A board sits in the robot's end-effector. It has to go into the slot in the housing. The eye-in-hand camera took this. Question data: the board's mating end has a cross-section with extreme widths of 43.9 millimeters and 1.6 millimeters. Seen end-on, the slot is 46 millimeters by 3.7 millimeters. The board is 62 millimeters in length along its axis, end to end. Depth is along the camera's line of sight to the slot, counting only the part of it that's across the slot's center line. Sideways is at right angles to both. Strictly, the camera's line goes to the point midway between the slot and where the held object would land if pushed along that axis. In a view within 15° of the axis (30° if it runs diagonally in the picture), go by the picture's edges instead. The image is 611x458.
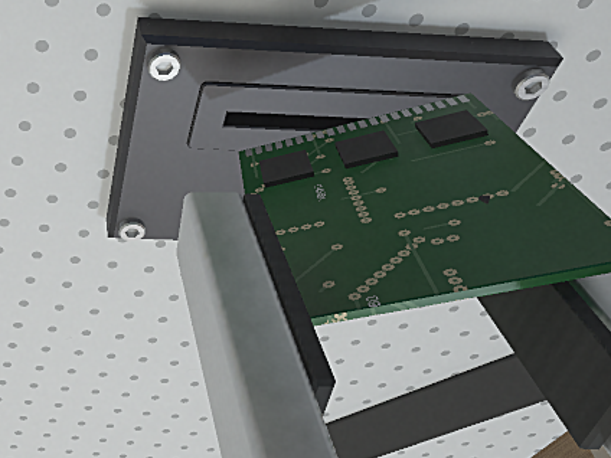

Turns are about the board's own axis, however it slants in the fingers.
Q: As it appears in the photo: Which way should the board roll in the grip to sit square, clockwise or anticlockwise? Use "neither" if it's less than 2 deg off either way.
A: clockwise
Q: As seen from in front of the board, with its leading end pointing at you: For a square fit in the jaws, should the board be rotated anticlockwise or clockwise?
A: anticlockwise
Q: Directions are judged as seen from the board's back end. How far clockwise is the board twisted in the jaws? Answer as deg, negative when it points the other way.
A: -20
